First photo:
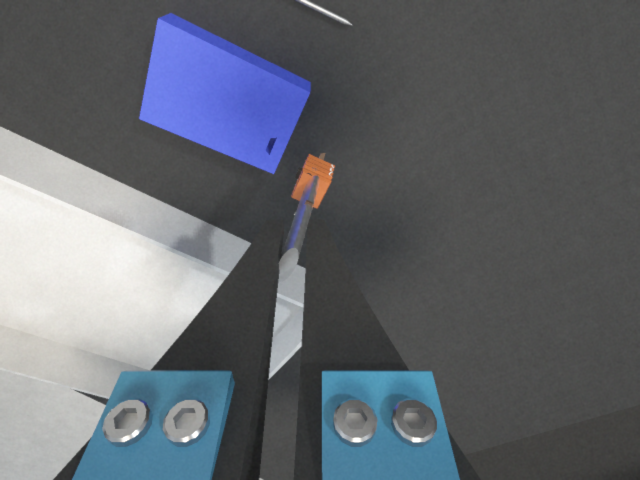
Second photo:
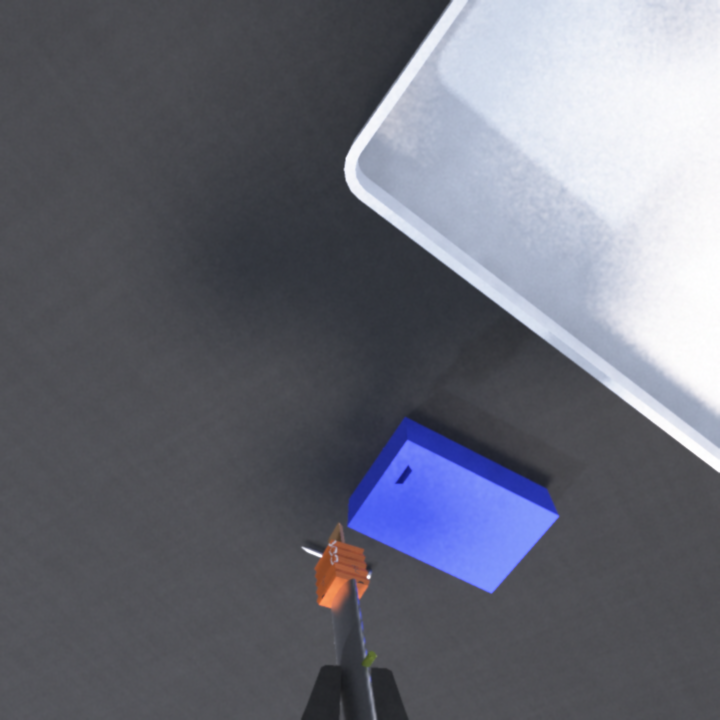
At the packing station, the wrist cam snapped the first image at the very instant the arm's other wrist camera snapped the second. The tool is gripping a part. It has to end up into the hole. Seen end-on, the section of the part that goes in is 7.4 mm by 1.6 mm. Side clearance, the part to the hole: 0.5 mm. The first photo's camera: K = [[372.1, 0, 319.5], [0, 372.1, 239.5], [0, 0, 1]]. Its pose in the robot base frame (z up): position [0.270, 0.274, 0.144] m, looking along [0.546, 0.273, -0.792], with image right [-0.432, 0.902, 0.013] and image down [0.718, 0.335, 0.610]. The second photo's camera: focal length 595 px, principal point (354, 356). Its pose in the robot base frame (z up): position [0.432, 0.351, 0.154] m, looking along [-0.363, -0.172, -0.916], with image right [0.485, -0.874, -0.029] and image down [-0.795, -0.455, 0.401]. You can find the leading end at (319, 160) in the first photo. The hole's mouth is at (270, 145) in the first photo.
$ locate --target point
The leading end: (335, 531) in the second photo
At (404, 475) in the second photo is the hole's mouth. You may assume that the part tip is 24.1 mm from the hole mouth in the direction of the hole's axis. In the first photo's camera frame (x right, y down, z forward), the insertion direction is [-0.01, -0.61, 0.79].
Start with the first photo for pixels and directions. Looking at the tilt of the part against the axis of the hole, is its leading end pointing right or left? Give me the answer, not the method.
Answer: Right

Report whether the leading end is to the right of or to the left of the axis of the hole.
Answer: Right

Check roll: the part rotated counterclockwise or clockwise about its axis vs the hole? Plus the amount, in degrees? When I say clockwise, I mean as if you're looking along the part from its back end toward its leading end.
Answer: Counterclockwise, 3°

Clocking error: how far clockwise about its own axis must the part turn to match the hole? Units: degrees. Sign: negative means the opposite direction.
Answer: 3

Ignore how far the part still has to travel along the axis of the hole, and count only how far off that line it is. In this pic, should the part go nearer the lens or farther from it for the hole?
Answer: Farther

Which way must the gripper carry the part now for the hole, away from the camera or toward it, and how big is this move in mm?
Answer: Away from the camera, 7 mm.

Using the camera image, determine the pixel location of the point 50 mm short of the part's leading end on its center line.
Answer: (295, 238)

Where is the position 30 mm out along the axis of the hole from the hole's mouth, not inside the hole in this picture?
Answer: (263, 178)

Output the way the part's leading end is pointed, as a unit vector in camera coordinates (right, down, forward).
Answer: [0.13, -0.59, 0.80]

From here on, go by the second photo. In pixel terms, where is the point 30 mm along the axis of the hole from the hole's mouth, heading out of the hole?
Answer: (409, 538)

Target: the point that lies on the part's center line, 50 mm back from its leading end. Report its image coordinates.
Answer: (355, 689)

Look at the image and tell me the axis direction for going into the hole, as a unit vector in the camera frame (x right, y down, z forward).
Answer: [0.03, -0.40, 0.92]

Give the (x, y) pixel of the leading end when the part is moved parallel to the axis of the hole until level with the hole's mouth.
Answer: (339, 482)

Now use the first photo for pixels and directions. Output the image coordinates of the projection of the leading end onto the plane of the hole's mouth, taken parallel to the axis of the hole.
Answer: (319, 135)
